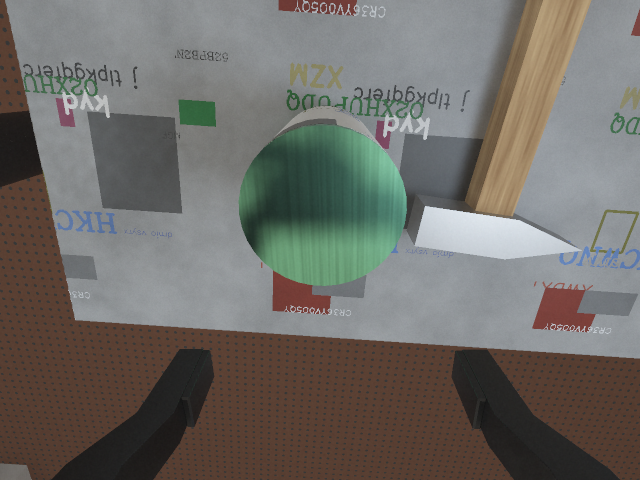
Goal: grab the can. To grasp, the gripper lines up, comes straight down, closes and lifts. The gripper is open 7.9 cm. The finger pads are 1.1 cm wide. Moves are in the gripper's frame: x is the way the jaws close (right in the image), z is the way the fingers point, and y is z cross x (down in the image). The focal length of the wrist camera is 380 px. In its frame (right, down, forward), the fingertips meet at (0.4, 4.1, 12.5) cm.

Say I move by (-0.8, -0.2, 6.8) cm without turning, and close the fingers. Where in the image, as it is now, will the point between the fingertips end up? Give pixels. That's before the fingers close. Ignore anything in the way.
(315, 265)

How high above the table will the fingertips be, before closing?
9.6 cm

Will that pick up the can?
No
